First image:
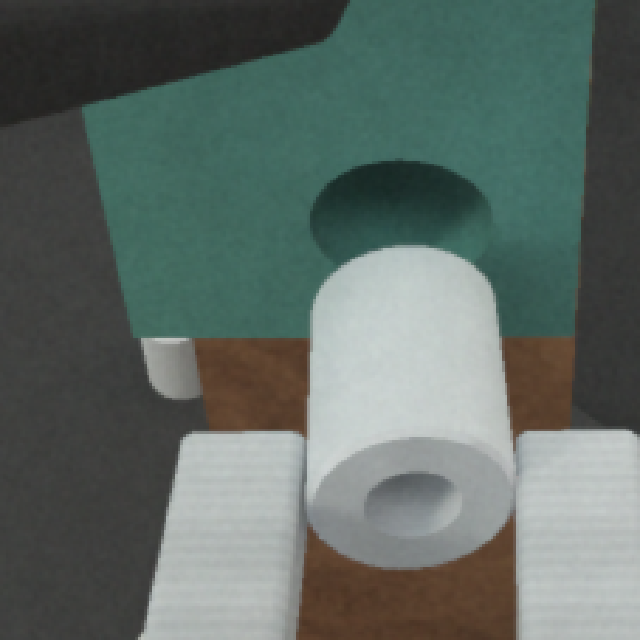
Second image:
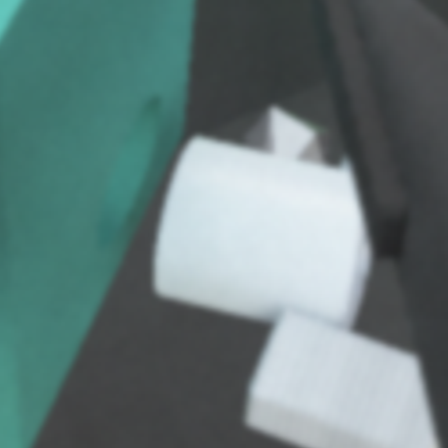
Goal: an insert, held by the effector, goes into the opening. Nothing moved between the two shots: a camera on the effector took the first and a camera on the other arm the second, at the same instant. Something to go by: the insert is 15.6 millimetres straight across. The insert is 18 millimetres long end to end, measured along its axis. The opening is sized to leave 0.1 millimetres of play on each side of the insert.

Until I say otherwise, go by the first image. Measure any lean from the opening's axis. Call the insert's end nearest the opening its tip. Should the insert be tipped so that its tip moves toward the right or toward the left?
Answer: Its tip should move toward the right.

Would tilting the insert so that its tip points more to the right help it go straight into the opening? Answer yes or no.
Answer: yes

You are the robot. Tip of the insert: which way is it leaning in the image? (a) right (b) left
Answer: b

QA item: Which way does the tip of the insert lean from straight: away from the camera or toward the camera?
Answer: The tip leans 6° away from the camera.

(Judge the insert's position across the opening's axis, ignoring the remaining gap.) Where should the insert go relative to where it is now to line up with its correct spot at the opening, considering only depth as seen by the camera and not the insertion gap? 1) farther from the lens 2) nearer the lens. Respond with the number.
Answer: 2

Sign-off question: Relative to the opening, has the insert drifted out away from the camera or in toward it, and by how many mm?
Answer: Out away from the camera, 5.1 mm

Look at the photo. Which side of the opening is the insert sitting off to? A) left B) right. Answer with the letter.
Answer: B

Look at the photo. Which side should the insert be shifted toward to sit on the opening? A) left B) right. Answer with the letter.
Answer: A

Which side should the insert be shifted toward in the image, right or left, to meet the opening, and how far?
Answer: Left, 0.6 mm
